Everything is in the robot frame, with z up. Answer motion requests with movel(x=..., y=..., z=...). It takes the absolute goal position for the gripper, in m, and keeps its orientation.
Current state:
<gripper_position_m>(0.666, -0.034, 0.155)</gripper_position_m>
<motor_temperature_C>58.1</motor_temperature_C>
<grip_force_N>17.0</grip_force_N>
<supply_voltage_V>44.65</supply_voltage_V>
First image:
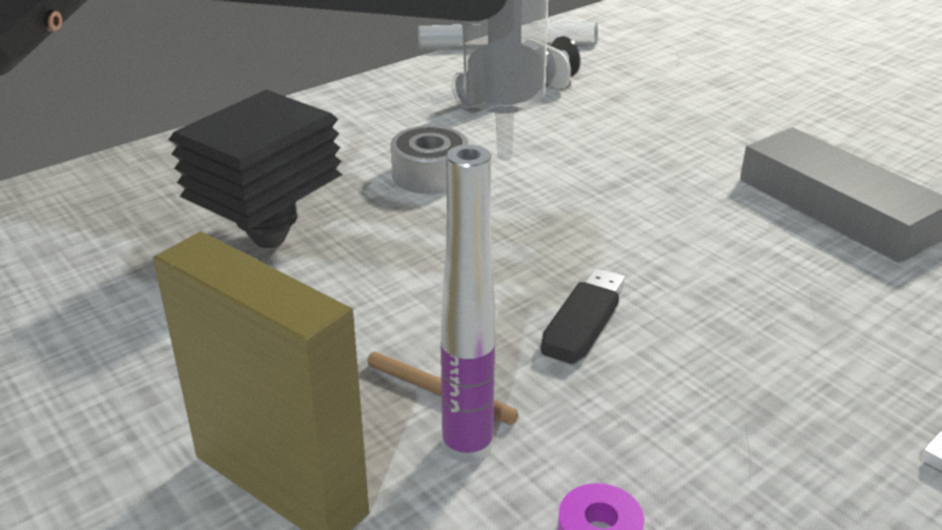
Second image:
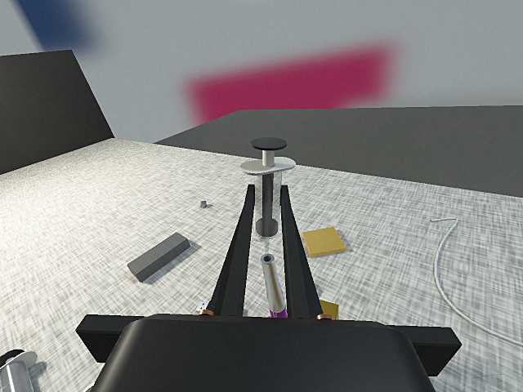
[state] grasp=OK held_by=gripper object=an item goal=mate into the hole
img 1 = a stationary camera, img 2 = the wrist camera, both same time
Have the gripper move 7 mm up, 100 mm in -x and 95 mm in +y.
movel(x=0.566, y=0.061, z=0.162)
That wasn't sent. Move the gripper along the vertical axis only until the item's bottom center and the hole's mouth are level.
movel(x=0.666, y=-0.034, z=0.155)
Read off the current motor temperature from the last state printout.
58.1 C
